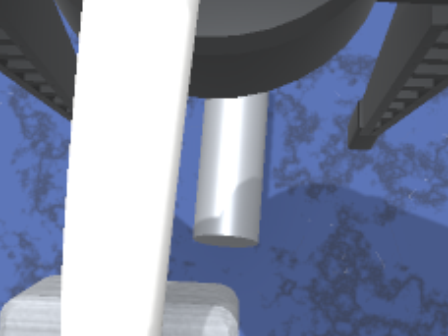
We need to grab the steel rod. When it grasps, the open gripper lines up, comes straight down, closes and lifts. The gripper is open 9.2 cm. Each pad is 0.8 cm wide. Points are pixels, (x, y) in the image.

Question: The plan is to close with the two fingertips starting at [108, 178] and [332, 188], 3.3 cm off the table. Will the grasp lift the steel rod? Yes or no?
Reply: No
